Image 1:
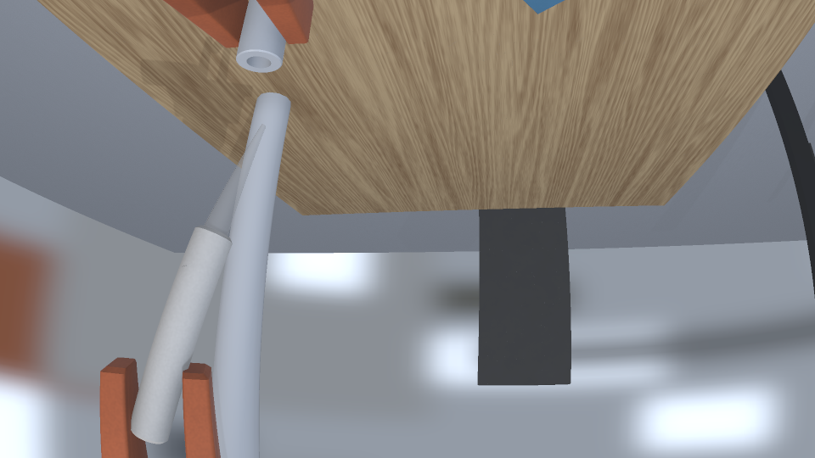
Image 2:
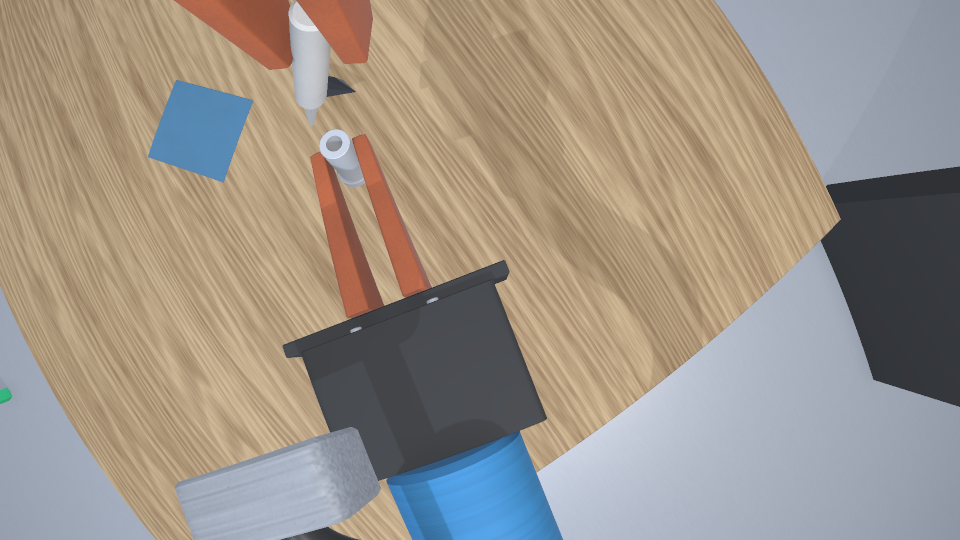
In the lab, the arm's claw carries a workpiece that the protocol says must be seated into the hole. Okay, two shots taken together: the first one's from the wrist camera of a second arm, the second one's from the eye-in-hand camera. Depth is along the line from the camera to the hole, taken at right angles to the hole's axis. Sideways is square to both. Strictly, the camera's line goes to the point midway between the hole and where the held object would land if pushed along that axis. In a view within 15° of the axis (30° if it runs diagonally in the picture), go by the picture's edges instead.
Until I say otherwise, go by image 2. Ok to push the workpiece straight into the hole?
No. Swing the workpiece's rear end 18° left and 5° up in the image, pivoting on its tip. Shift the workpiece 4 mm right and 1 mm down in the image. Then guide it straight in.

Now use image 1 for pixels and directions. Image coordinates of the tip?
(263, 125)

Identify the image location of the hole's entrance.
(258, 62)

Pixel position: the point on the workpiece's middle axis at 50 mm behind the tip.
(192, 290)

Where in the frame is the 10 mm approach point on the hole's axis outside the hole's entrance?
(253, 92)

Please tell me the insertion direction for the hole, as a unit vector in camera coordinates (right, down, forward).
[0.03, -0.99, 0.12]

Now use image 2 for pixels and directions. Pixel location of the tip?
(311, 125)

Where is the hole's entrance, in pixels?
(334, 143)

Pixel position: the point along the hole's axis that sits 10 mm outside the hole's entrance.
(327, 135)

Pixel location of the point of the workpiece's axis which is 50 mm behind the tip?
(310, 76)

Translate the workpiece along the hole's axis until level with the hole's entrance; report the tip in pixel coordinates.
(324, 142)

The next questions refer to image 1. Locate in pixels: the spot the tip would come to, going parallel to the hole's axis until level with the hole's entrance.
(272, 65)

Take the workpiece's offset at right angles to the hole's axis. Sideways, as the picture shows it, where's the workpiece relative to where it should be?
Too far right

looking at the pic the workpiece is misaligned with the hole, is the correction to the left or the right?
to the left

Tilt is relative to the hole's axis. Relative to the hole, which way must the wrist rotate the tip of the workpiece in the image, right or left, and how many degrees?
Left, 18 degrees

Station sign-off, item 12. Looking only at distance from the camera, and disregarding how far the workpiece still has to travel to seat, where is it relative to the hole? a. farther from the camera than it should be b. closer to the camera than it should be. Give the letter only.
a

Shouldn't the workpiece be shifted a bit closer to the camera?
Yes
